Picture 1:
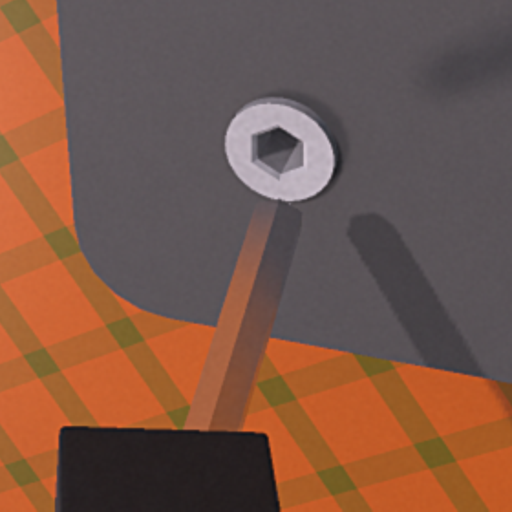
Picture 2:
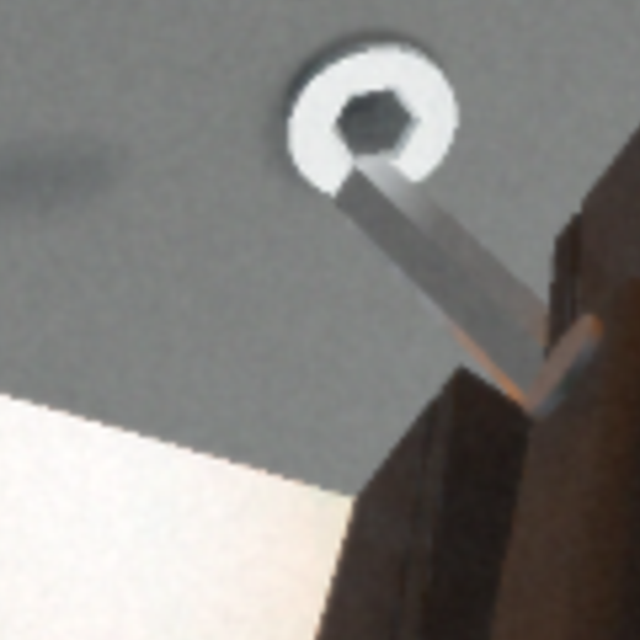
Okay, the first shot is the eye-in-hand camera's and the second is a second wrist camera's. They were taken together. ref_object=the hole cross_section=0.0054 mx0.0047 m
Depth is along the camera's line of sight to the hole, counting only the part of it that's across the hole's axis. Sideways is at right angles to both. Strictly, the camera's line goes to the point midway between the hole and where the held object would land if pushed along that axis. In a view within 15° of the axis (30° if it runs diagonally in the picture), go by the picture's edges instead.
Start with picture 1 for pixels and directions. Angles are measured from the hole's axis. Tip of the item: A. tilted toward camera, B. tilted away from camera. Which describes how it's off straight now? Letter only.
A
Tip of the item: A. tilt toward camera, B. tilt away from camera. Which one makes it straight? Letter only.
B
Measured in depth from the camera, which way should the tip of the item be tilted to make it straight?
Away from the camera
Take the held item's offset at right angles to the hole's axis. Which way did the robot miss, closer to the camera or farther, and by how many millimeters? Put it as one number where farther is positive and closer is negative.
-1.4 mm
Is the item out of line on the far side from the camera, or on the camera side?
On the camera side, 1.4 mm.
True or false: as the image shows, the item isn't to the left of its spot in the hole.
True
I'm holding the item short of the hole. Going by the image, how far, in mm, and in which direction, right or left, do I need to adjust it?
2.8 mm, left
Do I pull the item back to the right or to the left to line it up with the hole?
left
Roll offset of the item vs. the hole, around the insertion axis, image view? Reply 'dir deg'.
cw 7
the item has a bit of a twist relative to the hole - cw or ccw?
cw
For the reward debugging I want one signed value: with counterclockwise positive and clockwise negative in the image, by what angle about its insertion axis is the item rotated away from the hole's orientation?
-7°
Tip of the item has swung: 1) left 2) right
1
